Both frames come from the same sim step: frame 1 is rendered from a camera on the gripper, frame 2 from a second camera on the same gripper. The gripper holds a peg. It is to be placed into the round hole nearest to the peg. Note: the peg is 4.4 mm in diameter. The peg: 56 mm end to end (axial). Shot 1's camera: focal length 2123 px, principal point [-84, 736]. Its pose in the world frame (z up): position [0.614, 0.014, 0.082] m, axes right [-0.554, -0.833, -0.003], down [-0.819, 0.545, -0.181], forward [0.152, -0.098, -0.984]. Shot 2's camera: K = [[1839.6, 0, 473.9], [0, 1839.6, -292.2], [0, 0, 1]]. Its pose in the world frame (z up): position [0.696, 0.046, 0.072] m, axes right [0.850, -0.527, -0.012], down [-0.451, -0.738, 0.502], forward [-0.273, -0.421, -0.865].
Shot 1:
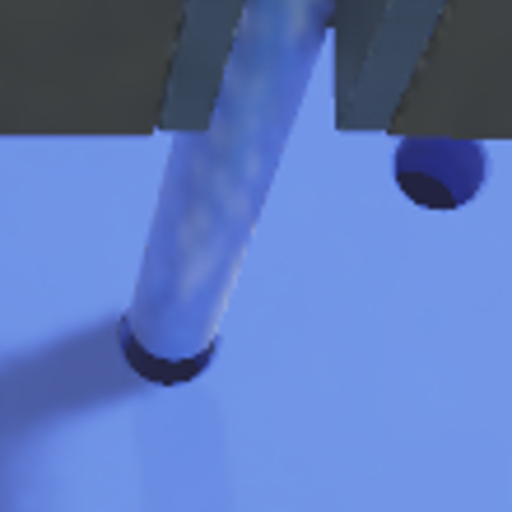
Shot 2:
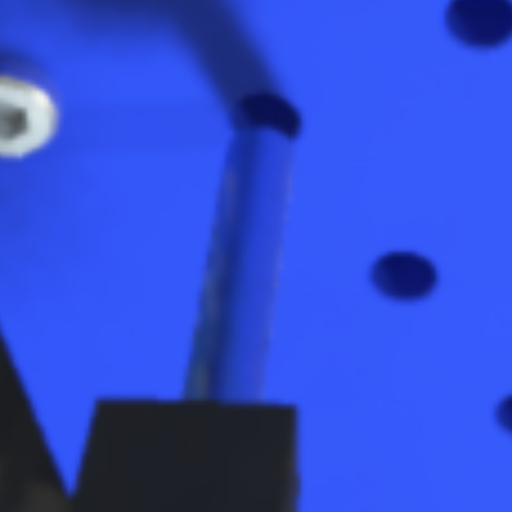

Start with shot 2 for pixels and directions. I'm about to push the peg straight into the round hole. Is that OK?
Yes. It's lined up and straight, so slide it straight in.

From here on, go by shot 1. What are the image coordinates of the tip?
[173, 319]

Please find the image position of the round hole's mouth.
[168, 339]

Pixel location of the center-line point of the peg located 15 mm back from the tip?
[215, 184]

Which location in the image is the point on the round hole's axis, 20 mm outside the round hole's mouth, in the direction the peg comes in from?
[224, 160]

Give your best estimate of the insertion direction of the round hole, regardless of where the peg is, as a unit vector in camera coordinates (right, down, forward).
[0.00, 0.18, 0.98]

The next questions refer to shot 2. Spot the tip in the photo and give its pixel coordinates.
[260, 149]

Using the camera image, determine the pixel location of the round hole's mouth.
[264, 122]

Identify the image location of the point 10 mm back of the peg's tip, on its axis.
[242, 267]

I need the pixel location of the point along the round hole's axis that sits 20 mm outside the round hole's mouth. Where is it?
[225, 369]

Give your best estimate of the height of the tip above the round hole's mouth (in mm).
2.5

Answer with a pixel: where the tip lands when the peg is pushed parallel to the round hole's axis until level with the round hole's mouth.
[265, 122]

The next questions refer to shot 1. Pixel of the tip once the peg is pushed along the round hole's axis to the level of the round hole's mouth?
[167, 338]
